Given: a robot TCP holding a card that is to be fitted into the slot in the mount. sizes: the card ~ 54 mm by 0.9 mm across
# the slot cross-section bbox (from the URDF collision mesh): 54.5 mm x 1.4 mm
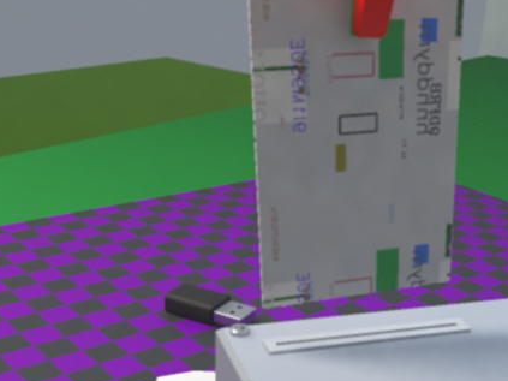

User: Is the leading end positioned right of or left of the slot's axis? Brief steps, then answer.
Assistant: Leading end at (359, 294), slot at (370, 333)
Gap along the axis ≈ 12.2 mm
Pushed straight in, it lands at (355, 334)
Its miss has a component of 14.6 px left
Scale that way ≈ 3.63 px/mm
Offset = 14.6 / 3.63 = 4.0 mm
Answer: Left

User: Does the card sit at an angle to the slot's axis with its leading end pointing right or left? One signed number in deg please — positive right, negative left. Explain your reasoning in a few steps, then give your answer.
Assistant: Leading end at (359, 294)
50 mm back along its center line: (360, 102)
If it were straight, that would be at (378, 105)
The difference has a component of 18.2 px left
At about 4.13 px/mm, that's 18.2 / 4.13 = 4.4 mm
Its top leans asin(4.4 / 50) = 5° that way, so its leading end points right
Answer: 5

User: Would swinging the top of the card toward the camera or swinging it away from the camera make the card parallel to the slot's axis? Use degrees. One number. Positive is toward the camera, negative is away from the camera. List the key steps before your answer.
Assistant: Leading end at (359, 294)
50 mm back along its center line: (360, 102)
If it were straight, that would be at (378, 105)
The difference has a component of 2.4 px away from the camera
At about 0.84 px/mm, that's 2.4 / 0.84 = 2.9 mm
Its top leans asin(2.9 / 50) = 3° that way, so its leading end points toward the camera
Answer: 3

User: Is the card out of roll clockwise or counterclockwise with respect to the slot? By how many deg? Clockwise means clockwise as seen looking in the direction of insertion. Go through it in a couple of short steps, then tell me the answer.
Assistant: Across its leading end, its midline runs from (268, 307) to (444, 281)
Matched to the slot, that would run from (268, 307) to (444, 281)
So it's rolled about 0°
Answer: 0°

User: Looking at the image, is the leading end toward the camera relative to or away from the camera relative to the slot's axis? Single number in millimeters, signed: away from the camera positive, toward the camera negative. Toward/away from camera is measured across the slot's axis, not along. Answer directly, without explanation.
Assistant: -1.5

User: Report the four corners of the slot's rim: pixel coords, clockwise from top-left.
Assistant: (278, 342), (453, 323), (455, 325), (280, 345)

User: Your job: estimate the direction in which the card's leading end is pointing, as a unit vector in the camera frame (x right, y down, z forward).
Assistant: [0.02, 0.92, 0.40]
